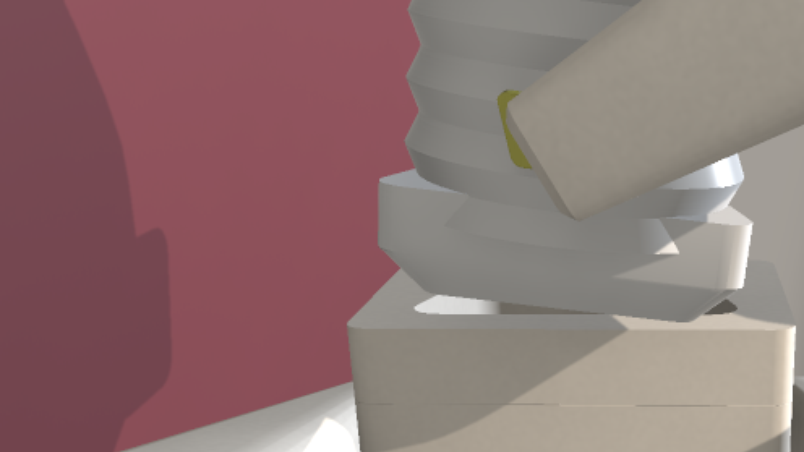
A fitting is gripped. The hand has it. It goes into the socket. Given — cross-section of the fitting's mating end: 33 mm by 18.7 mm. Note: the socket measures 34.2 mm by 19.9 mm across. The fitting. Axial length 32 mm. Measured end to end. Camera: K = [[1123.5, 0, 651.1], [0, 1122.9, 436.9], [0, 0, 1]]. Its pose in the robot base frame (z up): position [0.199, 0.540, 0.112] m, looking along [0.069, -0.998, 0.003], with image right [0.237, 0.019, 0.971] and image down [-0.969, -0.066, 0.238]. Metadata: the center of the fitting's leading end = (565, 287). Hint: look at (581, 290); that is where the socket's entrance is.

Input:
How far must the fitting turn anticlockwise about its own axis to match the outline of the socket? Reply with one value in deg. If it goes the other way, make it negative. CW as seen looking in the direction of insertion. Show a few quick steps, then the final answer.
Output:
Across its leading end, its midline runs from (436, 272) to (692, 301)
Matched to the socket, that would run from (436, 272) to (692, 301)
So it's rolled about 0°
Final answer: 0
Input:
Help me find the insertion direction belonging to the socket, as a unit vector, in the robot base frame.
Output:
[-0.87, -0.43, 0.22]
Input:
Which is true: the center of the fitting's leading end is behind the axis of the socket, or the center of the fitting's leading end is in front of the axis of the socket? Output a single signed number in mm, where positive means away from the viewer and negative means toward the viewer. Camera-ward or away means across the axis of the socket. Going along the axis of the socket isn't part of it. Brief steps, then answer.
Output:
Leading end at (565, 287), socket at (581, 290)
Gap along the axis ≈ 4.3 mm
Pushed straight in, it lands at (566, 329)
Its miss has a component of 38.9 px toward the viewer
Scale that way ≈ 2.5 px/mm
Offset = 38.9 / 2.5 = 15.6 mm
Final answer: -15.6
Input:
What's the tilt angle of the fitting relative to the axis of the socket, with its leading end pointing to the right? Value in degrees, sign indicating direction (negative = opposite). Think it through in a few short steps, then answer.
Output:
Leading end at (565, 287)
20 mm back along its center line: (583, 73)
If it were straight, that would be at (558, 71)
The difference has a component of 24.7 px to the right
At about 11.07 px/mm, that's 24.7 / 11.07 = 2.2 mm
Its back end leans asin(2.2 / 20) = 6° that way, so its leading end points to the left
Final answer: -6
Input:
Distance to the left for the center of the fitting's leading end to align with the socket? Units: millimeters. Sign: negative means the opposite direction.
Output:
-1.6
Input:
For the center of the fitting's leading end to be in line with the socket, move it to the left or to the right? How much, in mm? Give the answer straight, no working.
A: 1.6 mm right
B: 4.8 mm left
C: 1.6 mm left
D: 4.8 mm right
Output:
A
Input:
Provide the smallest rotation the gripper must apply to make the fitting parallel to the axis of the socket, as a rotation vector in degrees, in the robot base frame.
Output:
[-3, 6, -1]
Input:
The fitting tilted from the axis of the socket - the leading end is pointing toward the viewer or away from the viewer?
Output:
Away
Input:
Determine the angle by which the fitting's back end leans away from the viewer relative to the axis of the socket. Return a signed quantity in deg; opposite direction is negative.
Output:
-2
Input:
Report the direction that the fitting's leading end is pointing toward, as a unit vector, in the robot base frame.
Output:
[-0.88, -0.46, 0.11]
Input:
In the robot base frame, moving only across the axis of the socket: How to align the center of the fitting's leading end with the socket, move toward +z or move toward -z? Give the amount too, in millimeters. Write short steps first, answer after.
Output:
Move to the right ≈ 1.6 mm, along [0.27, -0.04, 0.96]
Move away from the viewer ≈ 15.6 mm, along [0.40, -0.90, -0.15]
z: 1.6 × 0.96 + 15.6 × -0.15 = -0.8 mm
Final answer: 0.8 mm -z
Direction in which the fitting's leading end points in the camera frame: [-0.11, 0.91, 0.39]
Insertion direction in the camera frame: [0.00, 0.93, 0.37]
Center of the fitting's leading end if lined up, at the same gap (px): (580, 252)
